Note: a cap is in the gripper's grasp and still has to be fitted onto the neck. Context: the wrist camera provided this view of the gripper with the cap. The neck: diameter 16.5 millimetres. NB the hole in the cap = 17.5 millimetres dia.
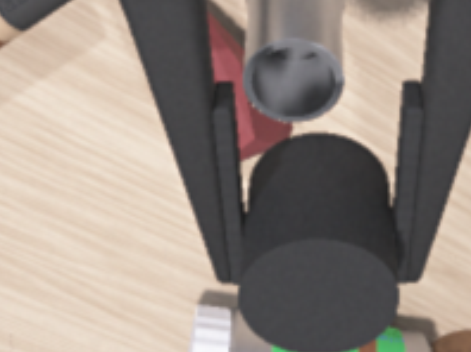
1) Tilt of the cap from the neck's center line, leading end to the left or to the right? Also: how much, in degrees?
0 degrees

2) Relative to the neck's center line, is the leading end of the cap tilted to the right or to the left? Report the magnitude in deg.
0 degrees

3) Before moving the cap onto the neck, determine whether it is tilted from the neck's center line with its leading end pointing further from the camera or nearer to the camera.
Further

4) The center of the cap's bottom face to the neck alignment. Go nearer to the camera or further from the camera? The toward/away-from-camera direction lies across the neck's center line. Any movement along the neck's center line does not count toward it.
Nearer

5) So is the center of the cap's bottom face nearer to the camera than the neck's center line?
No
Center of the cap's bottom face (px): [319, 190]
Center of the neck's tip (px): [293, 83]
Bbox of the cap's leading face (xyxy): [248, 130, 389, 244]
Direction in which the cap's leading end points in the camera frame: [0.00, -0.69, 0.72]
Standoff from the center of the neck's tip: 19.1 mm
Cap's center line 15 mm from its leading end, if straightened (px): [319, 262]
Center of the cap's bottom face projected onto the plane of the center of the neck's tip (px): [318, 112]
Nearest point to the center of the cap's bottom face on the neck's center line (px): [291, 161]
